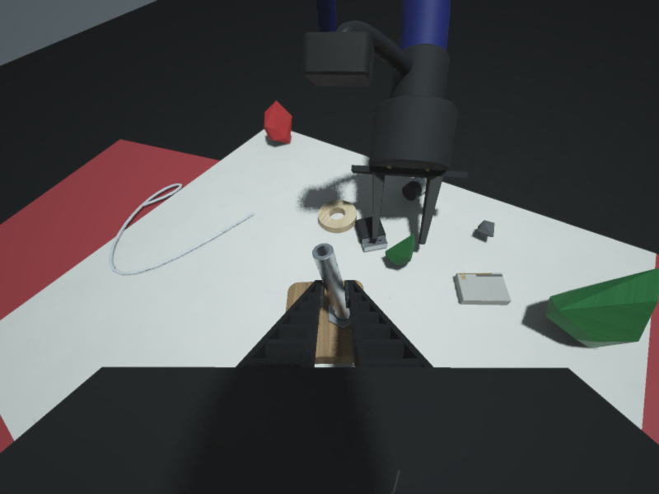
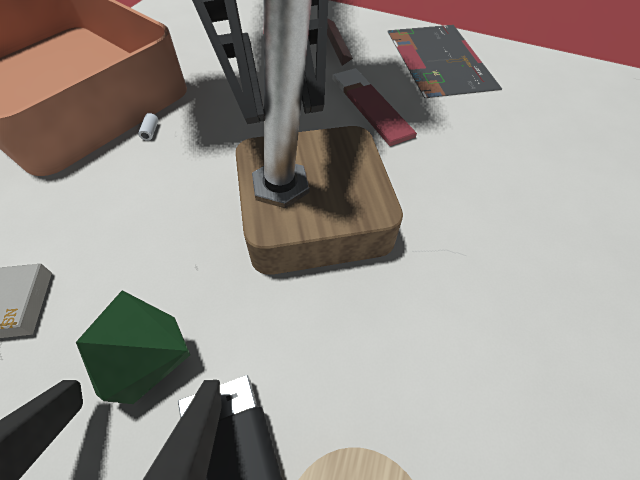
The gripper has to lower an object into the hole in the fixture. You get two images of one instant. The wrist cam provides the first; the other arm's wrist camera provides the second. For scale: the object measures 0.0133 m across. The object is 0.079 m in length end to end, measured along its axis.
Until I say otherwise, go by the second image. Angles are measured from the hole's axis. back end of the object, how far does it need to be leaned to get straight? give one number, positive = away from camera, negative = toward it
+4°

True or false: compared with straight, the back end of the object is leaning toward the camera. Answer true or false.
true

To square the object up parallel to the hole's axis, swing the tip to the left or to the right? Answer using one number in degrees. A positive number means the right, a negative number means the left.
6

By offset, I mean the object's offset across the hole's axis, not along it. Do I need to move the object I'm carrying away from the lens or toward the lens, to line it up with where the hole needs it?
I need to move it toward the lens.

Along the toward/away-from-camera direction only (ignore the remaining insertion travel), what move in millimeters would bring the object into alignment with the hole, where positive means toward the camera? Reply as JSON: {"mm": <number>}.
{"mm": 1}
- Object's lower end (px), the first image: [342, 311]
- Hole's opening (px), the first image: [343, 311]
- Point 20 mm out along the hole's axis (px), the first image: [341, 301]
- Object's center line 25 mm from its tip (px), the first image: [337, 296]
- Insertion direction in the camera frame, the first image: [0.08, 0.58, 0.81]
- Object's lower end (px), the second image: [279, 173]
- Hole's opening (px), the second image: [280, 179]
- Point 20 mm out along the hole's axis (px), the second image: [276, 144]
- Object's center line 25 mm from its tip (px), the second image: [281, 130]
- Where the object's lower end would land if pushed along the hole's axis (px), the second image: [279, 178]
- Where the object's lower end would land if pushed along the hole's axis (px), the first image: [343, 312]

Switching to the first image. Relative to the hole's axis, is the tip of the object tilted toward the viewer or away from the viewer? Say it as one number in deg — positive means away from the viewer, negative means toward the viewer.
-5

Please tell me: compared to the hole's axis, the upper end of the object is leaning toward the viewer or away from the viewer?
Away
